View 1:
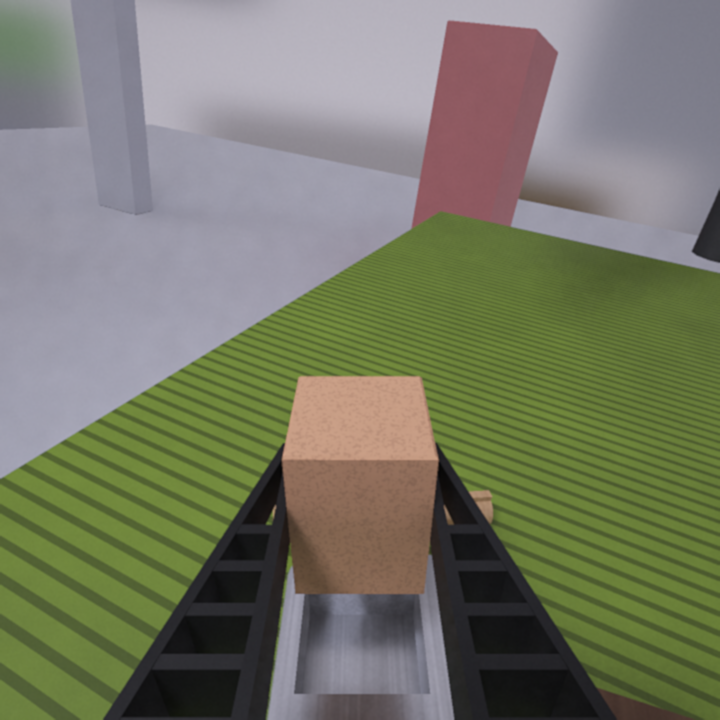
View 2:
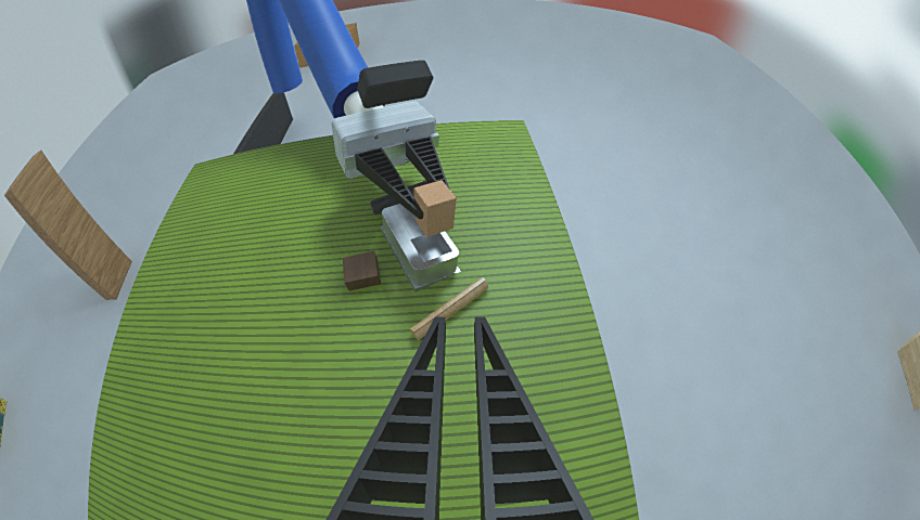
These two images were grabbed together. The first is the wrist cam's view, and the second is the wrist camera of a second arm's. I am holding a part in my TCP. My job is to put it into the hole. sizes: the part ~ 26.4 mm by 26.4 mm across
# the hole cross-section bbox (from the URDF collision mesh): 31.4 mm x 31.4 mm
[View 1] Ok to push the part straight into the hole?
Yes. It's lined up and straight, so guide it straight in.
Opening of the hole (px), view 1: (361, 627)
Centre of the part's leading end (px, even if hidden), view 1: (359, 543)
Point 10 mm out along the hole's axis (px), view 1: (362, 603)
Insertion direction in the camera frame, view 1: [0.00, 0.87, 0.50]
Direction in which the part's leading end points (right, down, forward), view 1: [0.00, 0.87, 0.50]
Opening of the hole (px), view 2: (431, 245)
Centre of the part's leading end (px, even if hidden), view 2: (433, 223)
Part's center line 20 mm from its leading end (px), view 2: (434, 207)
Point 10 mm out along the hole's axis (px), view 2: (431, 238)
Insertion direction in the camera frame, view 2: [-0.09, 0.63, 0.77]
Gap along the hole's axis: 30.6 mm
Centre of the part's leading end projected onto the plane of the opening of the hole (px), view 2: (432, 246)
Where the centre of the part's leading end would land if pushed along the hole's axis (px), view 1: (359, 623)
